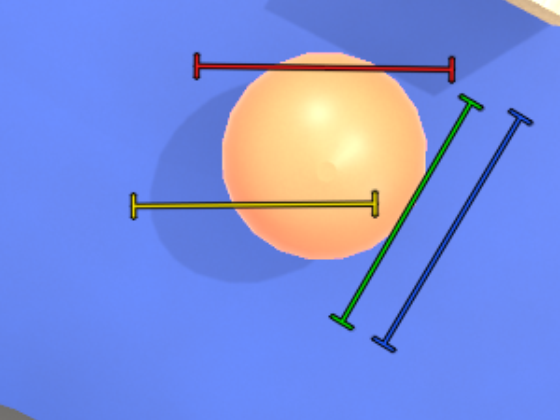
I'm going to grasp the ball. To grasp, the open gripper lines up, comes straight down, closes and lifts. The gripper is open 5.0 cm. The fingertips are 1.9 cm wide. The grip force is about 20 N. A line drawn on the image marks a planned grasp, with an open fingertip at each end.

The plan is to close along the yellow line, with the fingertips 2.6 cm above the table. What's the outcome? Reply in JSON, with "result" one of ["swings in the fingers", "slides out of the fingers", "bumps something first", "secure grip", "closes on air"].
{"result": "bumps something first"}
